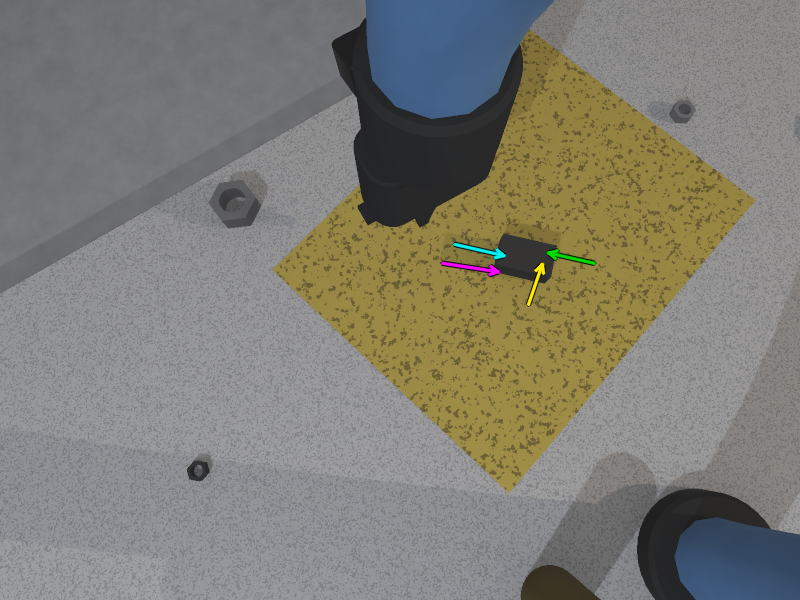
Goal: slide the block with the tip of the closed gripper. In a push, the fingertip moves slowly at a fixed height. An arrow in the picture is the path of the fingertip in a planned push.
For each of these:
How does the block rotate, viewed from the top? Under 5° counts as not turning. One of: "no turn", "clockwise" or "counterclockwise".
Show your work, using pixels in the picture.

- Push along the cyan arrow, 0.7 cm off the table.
Center of mass: [524, 258]
Path: [454, 244] to [503, 255]
The line of the push goes through the center of mass.
That leaves almost no lever to turn it.
Answer: no turn
